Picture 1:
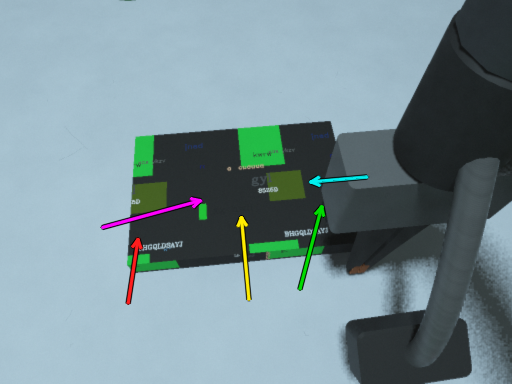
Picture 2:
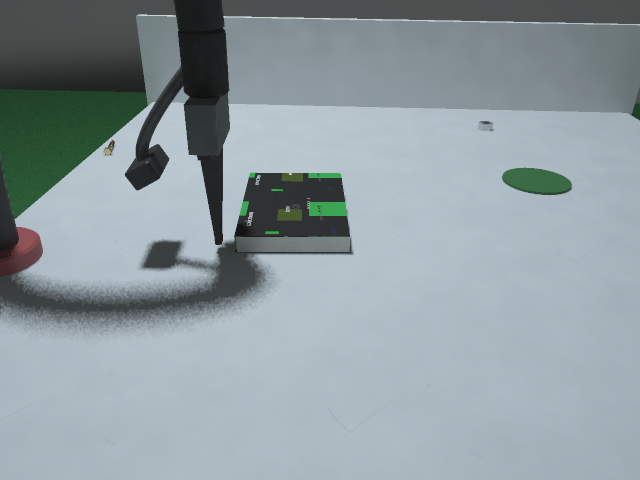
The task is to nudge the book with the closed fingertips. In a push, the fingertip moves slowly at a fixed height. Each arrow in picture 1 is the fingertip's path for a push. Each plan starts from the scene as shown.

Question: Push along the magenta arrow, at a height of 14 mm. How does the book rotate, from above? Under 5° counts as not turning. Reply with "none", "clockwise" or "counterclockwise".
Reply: none

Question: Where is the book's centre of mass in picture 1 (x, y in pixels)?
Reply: (239, 191)

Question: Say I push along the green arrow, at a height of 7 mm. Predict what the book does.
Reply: It slides, and turns counterclockwise by about 20° (seen from above).
